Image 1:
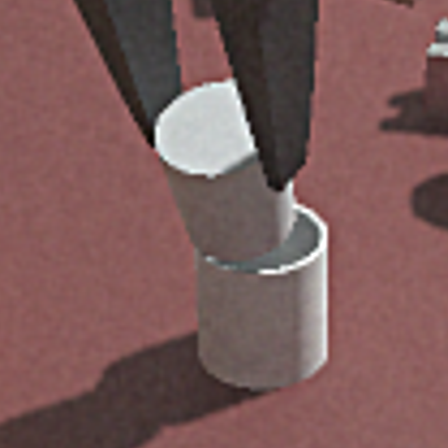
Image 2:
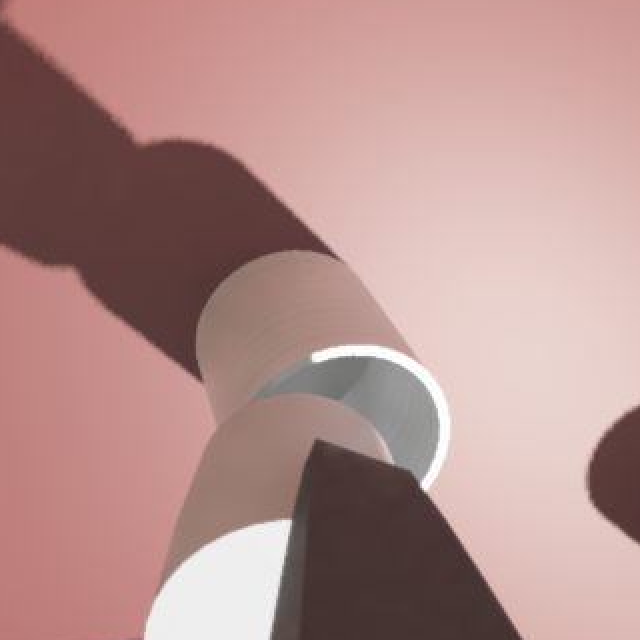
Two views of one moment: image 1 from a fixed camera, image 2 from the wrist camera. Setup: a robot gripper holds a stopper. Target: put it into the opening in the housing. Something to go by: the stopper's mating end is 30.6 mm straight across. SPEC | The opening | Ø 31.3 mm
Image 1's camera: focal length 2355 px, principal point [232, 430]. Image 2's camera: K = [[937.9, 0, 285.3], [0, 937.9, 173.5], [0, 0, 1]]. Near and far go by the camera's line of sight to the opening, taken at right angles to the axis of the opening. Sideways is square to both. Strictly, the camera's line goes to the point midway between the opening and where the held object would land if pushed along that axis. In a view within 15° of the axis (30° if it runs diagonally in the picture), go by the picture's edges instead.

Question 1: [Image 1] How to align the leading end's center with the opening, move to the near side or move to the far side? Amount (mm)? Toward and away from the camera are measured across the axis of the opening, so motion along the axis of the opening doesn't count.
8.7 mm to the far side

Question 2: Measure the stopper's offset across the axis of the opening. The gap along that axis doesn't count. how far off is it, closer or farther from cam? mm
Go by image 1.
closer, 8.7 mm

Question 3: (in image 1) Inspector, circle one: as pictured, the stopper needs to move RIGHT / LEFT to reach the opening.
Right

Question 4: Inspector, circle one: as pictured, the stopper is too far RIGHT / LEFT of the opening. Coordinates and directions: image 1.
Left

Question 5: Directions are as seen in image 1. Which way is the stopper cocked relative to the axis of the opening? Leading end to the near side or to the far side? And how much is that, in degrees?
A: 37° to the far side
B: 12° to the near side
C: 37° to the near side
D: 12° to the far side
D

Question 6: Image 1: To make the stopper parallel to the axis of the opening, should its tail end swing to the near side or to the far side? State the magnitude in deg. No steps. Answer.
12° to the far side

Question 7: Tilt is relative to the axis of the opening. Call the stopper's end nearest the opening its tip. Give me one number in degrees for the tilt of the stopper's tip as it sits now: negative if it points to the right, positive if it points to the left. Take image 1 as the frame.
-7°

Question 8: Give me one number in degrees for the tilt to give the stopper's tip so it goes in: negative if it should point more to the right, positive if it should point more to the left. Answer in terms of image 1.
+7°
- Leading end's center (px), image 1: [240, 222]
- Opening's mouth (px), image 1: [260, 236]
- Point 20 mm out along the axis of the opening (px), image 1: [259, 168]
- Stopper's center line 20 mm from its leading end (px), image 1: [228, 163]
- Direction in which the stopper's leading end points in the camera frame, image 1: [0.15, 0.64, 0.75]
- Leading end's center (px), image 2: [296, 482]
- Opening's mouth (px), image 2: [342, 447]
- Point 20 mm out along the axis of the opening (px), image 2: [386, 537]
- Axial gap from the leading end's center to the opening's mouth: 9.9 mm
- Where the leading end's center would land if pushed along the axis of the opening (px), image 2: [279, 441]
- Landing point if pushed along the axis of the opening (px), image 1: [241, 255]

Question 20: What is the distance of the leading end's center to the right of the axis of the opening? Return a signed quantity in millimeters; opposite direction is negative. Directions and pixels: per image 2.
-8.0

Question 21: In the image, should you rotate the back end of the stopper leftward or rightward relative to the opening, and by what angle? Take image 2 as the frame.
Rightward, 11°

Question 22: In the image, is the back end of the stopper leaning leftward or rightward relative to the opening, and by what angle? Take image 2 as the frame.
Leftward, 11°
